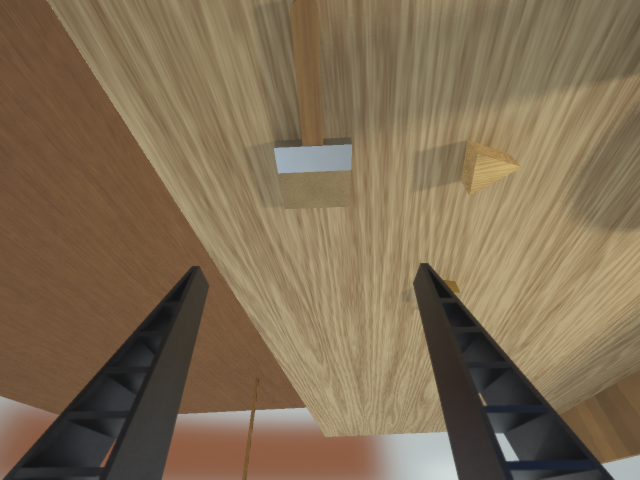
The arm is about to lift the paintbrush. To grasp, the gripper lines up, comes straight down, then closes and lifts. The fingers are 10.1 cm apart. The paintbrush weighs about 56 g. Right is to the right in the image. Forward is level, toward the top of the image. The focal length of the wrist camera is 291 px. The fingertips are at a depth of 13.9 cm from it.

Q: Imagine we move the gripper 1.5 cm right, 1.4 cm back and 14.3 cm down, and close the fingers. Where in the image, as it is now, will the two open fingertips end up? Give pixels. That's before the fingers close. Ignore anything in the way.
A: (271, 150) and (390, 148)

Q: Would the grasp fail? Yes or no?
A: Yes

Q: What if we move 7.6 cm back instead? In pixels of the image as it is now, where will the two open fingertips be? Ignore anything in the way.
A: (237, 344) and (389, 342)

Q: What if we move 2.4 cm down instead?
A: (216, 239) and (405, 236)

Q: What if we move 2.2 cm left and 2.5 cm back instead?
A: (177, 304) and (365, 301)

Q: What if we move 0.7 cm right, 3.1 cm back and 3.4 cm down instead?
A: (243, 262) and (403, 260)
